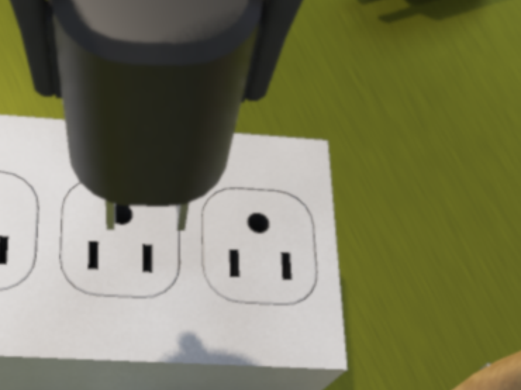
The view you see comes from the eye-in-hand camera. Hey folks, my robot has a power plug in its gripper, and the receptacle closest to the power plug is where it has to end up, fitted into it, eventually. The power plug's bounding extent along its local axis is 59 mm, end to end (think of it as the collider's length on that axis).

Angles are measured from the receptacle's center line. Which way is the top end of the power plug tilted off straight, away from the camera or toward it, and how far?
Toward the camera, 2 degrees

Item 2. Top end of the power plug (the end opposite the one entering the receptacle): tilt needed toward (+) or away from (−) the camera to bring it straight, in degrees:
-2°

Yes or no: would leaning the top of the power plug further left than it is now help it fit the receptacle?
no

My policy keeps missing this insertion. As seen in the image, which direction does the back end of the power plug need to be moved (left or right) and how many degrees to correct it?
Right, 6 degrees

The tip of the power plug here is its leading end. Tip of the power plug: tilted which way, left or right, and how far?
6° to the right

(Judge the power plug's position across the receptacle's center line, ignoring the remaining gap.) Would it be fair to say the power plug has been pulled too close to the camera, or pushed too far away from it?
pulled

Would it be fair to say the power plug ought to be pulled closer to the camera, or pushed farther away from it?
pushed
